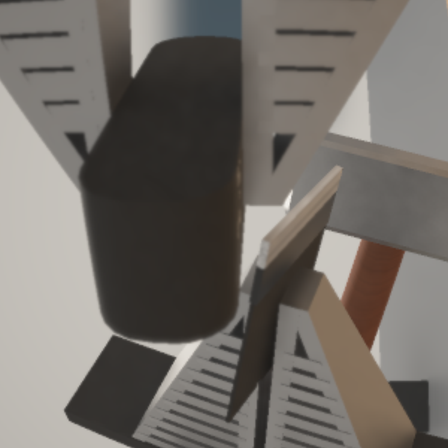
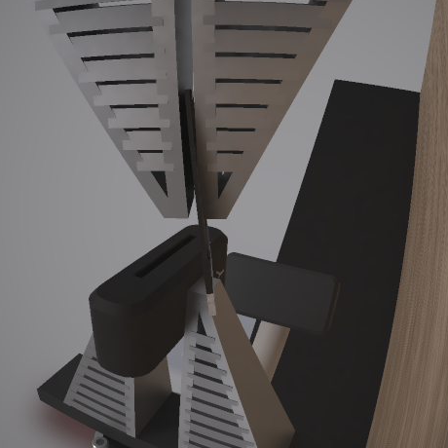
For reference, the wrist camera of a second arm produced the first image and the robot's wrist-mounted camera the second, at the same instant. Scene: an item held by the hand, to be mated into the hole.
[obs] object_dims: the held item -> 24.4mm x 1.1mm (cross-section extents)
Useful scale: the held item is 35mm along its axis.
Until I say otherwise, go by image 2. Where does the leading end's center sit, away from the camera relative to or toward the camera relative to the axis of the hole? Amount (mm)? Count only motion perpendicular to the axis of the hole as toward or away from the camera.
toward, 17 mm
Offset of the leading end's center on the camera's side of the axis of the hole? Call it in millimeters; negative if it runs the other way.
+17
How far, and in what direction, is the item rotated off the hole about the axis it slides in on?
27 degrees counterclockwise
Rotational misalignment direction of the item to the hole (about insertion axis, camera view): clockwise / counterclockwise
counterclockwise
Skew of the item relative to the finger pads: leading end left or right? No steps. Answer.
right
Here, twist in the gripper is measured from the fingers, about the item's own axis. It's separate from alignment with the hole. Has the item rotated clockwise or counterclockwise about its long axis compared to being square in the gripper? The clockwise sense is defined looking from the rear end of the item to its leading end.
counterclockwise
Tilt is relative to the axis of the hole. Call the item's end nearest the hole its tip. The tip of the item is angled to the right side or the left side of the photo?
It is angled to the right side.
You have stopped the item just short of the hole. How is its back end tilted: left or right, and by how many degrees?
Left, 9°
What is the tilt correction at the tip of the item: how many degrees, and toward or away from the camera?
3° away from the camera
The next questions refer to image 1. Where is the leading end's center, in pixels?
(307, 199)
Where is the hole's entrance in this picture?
(181, 227)
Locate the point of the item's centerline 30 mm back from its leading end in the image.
(268, 355)
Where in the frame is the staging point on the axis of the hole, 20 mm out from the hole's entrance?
(191, 351)
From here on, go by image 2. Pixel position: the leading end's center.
(210, 281)
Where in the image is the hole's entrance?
(168, 253)
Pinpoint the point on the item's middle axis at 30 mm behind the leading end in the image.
(192, 118)
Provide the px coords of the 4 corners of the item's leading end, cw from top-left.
(206, 256), (211, 255), (216, 315), (209, 315)
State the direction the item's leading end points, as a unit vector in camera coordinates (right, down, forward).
[0.06, 0.95, 0.30]
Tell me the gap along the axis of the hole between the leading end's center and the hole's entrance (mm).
2 mm
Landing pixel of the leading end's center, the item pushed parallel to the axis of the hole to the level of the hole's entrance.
(210, 292)
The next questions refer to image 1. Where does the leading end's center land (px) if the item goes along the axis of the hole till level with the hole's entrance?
(308, 184)
